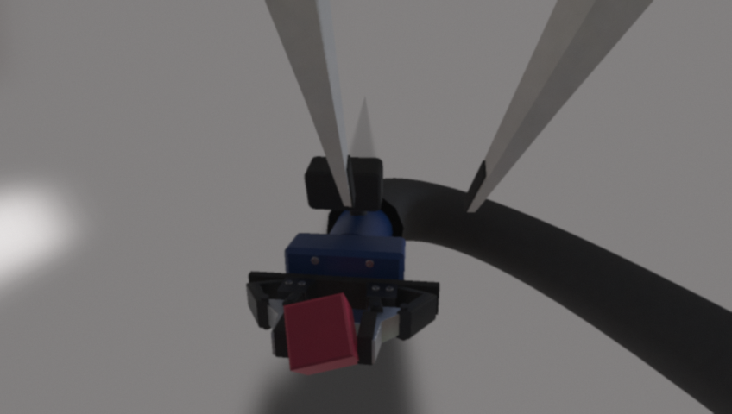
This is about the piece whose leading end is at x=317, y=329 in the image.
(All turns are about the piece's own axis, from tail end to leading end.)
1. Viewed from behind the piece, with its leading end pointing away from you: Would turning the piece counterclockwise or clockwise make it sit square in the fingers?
Counterclockwise
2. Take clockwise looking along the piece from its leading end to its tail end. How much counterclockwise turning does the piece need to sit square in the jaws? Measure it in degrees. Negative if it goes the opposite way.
-16
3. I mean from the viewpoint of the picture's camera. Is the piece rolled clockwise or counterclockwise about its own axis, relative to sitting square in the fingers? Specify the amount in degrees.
Counterclockwise, 16°
